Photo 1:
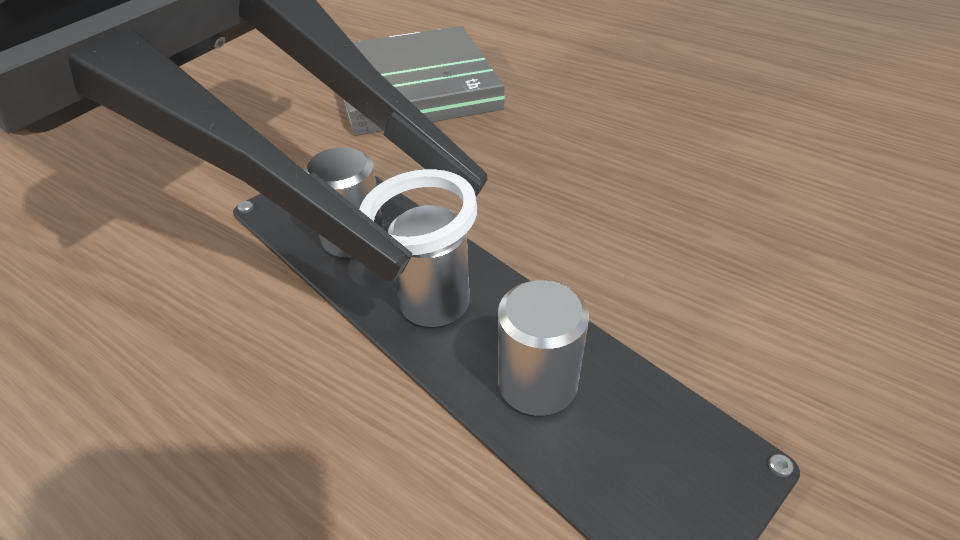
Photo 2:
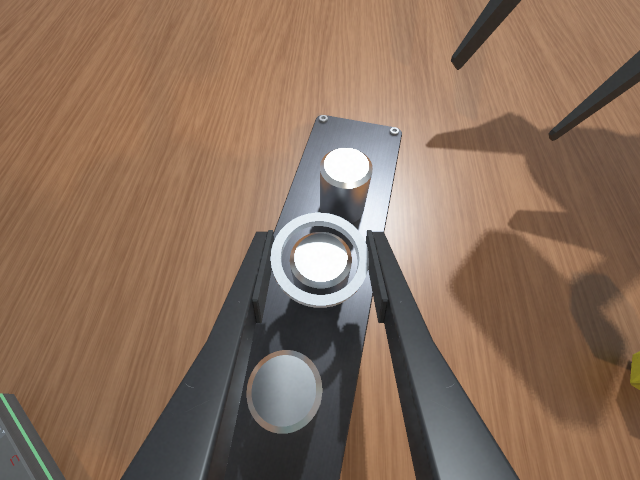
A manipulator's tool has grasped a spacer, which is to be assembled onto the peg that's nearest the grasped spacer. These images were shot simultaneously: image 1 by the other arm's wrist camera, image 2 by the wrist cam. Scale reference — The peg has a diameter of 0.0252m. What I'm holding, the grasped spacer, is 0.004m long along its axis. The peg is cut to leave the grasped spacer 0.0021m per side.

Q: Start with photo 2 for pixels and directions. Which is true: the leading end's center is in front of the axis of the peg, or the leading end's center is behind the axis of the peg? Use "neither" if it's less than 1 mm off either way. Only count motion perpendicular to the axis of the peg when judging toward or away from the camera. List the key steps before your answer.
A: Photo 2: leading end at (319, 260), peg at (320, 256)
Photo 1: leading end at (419, 215), peg at (426, 226)
Let g be the gap along the axis, d the offset away from photo 2's camera, and s the offset to the right in photo 2
s ≈ -0.5 mm
In photo 2 it looks -1.3 mm out along the axis: 0.43 g + 0.91 d = -1.3
In photo 1 it looks 3.6 mm out along the axis: 0.76 g - 0.41 d - 0.5 s = 3.6
Solving: g = 2.9 mm, d = -2.8 mm
Final answer: in front
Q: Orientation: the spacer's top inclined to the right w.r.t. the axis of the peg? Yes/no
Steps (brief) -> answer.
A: Leading end at (319, 260)
10 mm back along its center line: (321, 250)
If it were straight, that would be at (319, 248)
The difference has a component of 1.6 px to the right
At about 2.79 px/mm, that's 1.6 / 2.79 = 0.6 mm
Its top leans asin(0.6 / 10) = 3° that way, so its leading end points to the left
Final answer: yes
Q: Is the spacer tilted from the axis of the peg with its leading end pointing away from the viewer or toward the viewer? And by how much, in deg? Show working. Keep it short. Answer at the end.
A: If it were straight, the spacer would be seen about 25° from end-on
It's seen about 20° from end-on
Its top leans 25 - 20 = 5° toward the viewer, so its leading end points away from the viewer
Final answer: 5° away
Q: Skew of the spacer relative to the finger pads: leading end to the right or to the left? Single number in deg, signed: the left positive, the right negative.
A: 3
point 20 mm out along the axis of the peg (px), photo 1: (421, 174)
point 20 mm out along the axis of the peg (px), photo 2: (320, 231)
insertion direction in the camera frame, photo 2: [0.00, 0.47, 0.88]
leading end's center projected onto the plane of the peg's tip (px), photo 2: (319, 263)
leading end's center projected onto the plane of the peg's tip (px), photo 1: (420, 222)
